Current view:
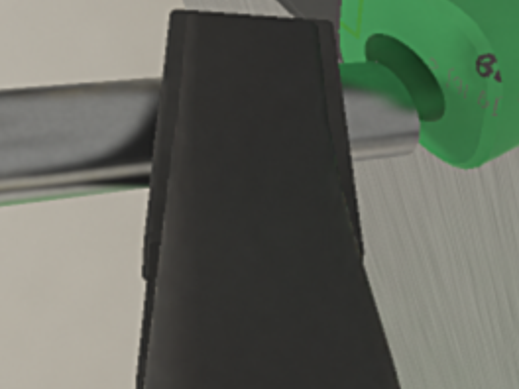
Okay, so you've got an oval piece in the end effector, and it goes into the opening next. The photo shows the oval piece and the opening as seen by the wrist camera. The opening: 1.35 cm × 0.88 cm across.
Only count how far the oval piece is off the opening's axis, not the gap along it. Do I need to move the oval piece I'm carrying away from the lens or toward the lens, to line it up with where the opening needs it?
I need to move it away from the lens.

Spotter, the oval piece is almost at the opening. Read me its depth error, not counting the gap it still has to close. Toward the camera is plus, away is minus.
+1.7 mm

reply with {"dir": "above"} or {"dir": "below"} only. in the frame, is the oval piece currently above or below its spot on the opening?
{"dir": "below"}

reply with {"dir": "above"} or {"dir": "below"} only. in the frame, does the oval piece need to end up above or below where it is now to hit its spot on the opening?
{"dir": "above"}

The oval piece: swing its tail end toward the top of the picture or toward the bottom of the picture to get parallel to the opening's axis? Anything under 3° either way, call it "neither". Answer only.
Down

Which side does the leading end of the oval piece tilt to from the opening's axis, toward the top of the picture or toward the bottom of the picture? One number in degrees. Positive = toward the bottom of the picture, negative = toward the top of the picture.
15

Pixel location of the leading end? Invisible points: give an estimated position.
(384, 107)

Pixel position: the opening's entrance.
(403, 77)

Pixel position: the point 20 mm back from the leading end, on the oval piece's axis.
(218, 124)

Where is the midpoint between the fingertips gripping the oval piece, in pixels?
(243, 93)

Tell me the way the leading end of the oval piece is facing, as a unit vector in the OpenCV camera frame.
[0.88, -0.03, 0.47]

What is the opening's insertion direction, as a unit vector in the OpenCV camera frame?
[0.83, -0.30, 0.48]

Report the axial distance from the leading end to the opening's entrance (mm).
5.1

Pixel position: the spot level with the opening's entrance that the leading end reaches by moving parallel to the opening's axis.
(419, 91)

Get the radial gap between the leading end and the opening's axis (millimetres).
2.8
